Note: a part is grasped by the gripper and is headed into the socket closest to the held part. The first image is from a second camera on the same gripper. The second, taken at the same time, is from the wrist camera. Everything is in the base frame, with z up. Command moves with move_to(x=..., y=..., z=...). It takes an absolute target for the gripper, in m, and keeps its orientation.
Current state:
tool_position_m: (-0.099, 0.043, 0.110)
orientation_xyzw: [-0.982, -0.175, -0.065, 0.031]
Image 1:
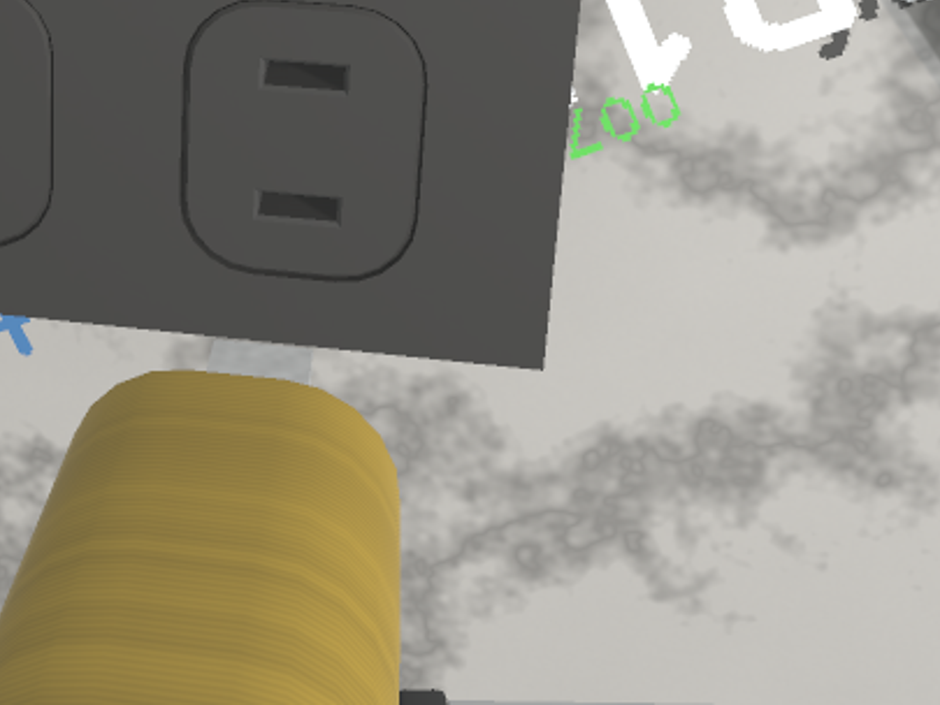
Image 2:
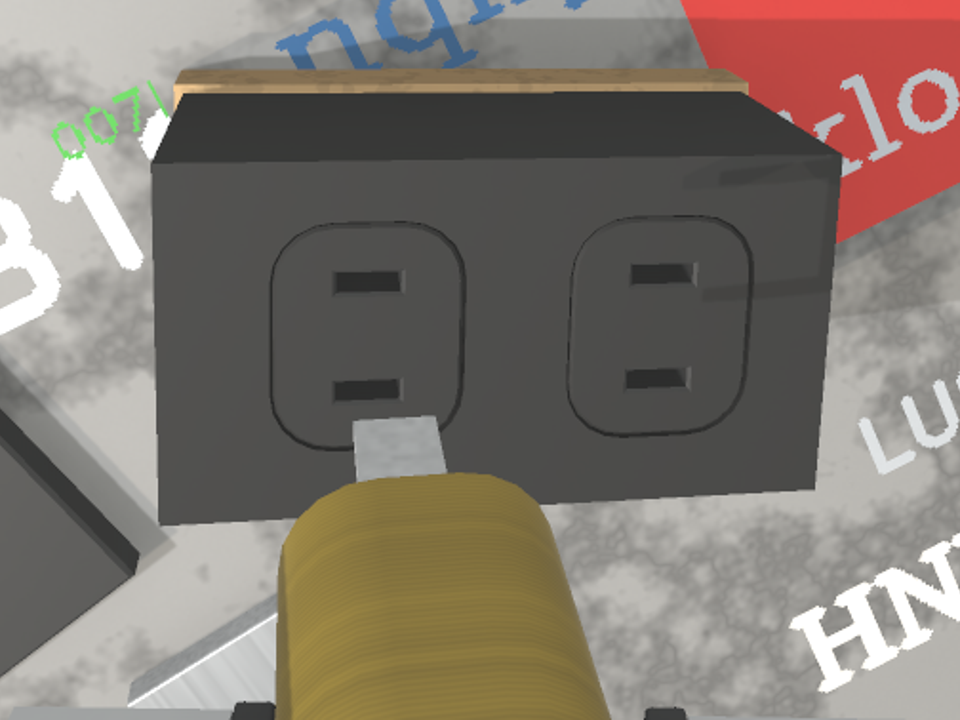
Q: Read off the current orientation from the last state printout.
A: [-0.982, -0.175, -0.065, 0.031]
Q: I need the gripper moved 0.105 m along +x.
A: move_to(x=0.006, y=0.043, z=0.110)
